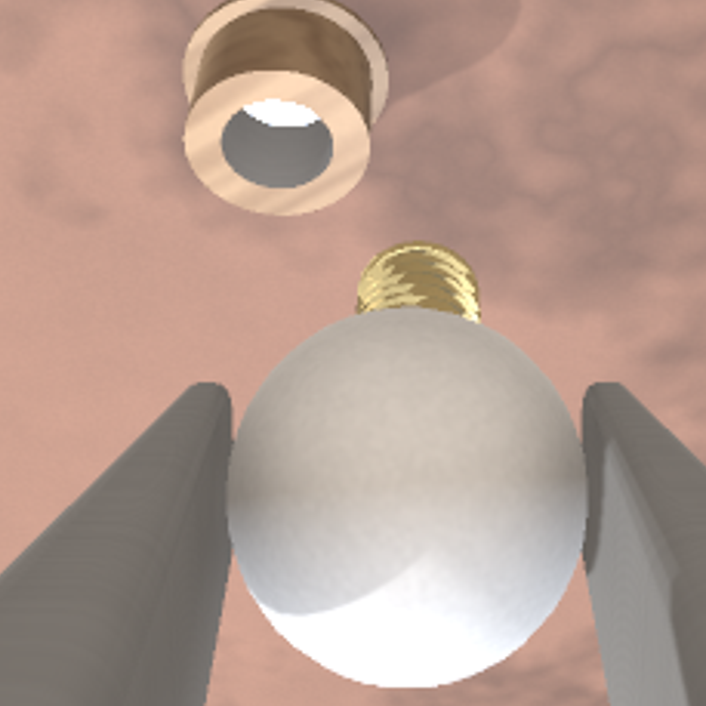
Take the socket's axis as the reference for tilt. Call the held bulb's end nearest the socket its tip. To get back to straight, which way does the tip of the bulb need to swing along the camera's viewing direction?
Toward the camera

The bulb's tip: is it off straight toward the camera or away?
Away, by 13°.

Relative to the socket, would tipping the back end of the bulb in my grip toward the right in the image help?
Yes

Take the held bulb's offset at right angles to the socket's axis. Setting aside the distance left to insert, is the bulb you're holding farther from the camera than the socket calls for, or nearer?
Nearer

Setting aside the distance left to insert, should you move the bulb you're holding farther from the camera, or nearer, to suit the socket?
Farther

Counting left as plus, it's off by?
-15.9 mm

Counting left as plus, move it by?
15.9 mm

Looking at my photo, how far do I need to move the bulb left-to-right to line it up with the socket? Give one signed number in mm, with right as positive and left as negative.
-15.9 mm
